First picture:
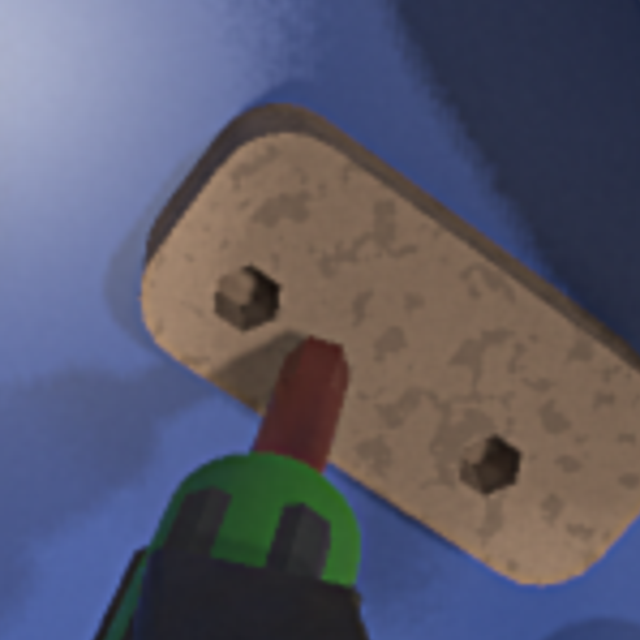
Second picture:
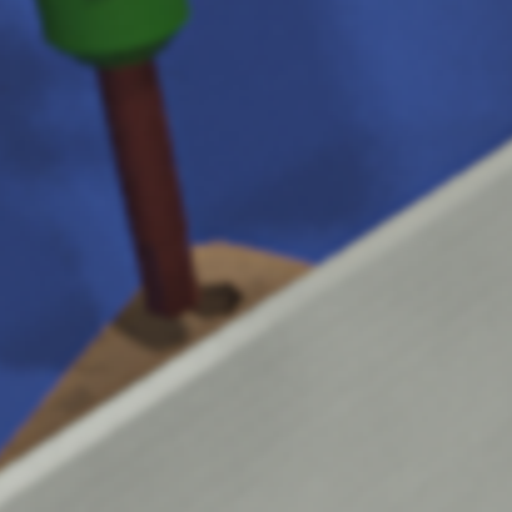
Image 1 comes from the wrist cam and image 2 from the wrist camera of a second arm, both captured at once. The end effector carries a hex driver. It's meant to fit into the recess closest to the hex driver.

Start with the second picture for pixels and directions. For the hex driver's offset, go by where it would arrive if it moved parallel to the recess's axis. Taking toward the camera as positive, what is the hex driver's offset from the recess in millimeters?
7.4 mm
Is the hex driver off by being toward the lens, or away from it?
Toward the lens, 7.4 mm.
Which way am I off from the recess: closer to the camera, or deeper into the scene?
Closer to the camera.
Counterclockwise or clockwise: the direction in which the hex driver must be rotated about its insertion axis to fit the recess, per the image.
clockwise
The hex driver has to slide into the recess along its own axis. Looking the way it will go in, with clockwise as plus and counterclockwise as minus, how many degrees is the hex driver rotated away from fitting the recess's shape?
-22°
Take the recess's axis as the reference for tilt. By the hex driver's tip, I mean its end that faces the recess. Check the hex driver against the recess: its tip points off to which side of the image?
Right
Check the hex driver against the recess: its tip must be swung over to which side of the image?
Left
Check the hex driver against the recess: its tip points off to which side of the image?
Right
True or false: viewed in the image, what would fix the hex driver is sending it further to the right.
True
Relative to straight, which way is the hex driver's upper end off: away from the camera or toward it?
Its upper end is off away from the camera.
